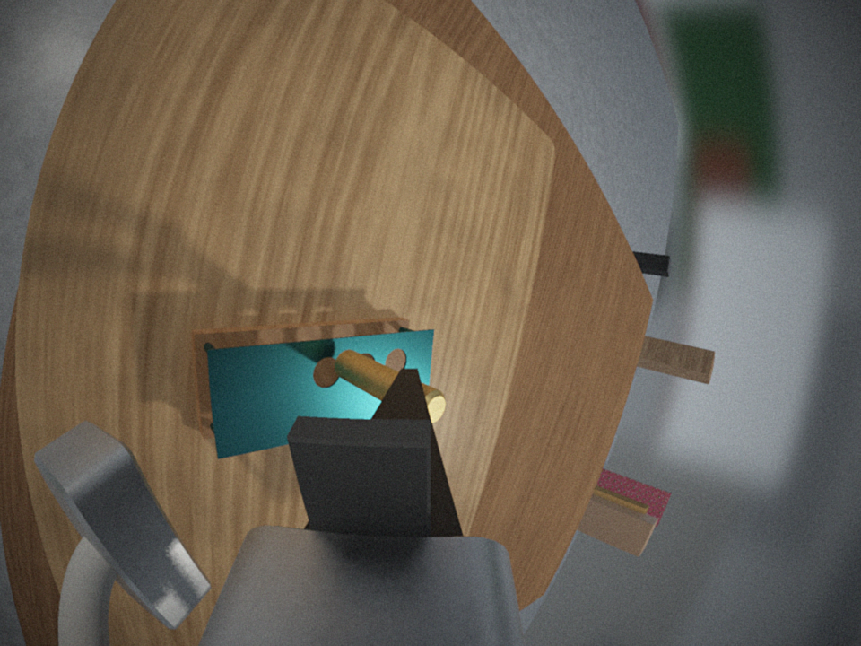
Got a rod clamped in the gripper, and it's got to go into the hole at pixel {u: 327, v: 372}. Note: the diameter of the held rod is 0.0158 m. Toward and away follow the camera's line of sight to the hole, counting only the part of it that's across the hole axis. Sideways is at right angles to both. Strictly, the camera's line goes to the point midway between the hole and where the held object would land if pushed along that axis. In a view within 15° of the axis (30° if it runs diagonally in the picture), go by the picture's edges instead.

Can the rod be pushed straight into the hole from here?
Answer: Not yet. Tilt the rod's tail end 4° to the near side, pivoting on its tip. Move the rod 9.1 mm toward the bottom of the picture and 1.0 mm to the near side. Then push it straight in.
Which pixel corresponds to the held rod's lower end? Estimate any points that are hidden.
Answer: (344, 362)
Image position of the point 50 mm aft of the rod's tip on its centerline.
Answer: (411, 397)
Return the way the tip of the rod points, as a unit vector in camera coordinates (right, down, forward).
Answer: [-0.73, -0.23, 0.65]
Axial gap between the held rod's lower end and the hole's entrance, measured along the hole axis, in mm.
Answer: 8.5 mm
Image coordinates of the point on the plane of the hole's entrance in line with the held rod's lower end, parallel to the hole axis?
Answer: (336, 358)
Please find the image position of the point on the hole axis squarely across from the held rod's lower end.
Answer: (335, 377)
